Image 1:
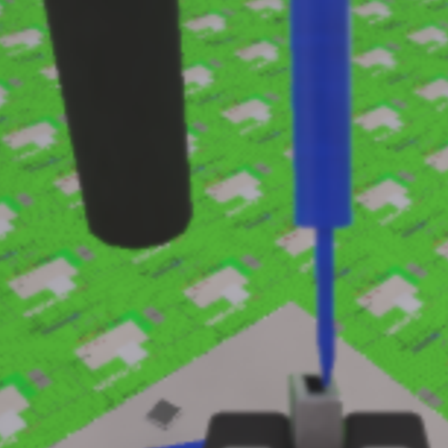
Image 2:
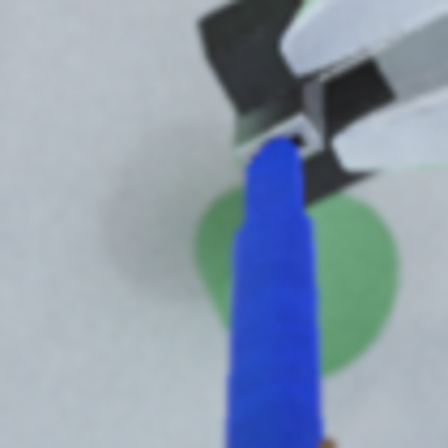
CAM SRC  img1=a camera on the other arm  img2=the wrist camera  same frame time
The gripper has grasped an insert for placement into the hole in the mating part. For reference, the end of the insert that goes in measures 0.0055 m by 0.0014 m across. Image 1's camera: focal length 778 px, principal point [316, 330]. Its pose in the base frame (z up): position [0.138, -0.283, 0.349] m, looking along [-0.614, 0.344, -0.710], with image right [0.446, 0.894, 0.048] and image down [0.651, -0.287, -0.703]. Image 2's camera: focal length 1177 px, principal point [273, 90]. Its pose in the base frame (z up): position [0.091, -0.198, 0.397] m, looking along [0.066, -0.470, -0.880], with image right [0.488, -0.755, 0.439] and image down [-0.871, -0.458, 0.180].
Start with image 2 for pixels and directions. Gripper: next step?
Twist the insert 3 degrees counterclockwise, as seen from its rear end. Move the insert 0.5 mm right and 1.1 mm to the far side. Then guide it straight in.
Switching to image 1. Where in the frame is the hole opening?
[314, 383]
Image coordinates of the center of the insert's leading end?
[326, 382]
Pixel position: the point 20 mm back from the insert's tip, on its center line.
[322, 175]
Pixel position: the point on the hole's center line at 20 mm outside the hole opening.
[310, 177]
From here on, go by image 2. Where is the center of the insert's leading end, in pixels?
[273, 143]
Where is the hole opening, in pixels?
[278, 151]
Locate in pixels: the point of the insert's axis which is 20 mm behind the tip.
[273, 266]
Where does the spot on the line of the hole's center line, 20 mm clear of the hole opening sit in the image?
[279, 275]
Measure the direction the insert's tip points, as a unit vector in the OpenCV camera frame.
[0.00, -0.50, 0.87]
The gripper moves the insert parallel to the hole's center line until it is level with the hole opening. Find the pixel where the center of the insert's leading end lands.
[273, 142]
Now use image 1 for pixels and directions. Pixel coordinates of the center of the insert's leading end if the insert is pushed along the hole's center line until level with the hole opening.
[326, 383]
